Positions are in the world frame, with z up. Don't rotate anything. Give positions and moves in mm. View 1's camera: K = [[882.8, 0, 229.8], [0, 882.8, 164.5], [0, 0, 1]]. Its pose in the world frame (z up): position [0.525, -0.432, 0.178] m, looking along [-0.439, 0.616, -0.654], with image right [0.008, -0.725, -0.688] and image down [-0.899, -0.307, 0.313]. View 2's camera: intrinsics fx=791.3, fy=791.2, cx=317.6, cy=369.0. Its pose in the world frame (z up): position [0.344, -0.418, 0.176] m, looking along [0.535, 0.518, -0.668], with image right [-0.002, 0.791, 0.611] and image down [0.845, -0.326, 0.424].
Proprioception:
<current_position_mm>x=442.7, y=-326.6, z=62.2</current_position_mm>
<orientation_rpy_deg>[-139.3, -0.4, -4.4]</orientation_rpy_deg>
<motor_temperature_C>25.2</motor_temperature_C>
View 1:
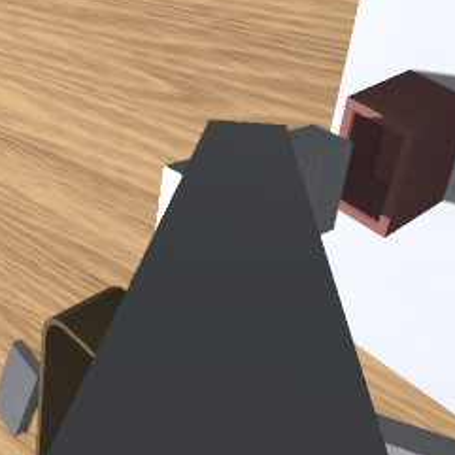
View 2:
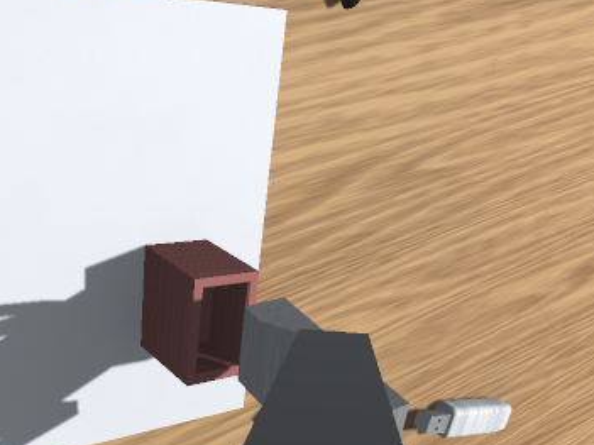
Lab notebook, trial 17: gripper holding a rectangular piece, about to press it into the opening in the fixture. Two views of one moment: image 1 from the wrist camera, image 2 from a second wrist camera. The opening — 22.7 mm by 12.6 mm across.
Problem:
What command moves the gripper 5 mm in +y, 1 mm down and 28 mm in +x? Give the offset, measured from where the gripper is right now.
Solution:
x=28.0, y=5.0, z=-1.0
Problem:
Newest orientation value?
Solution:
[-139.3, -0.4, -4.4]
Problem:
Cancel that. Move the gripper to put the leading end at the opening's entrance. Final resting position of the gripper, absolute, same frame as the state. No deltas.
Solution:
x=442.8, y=-330.9, z=52.4
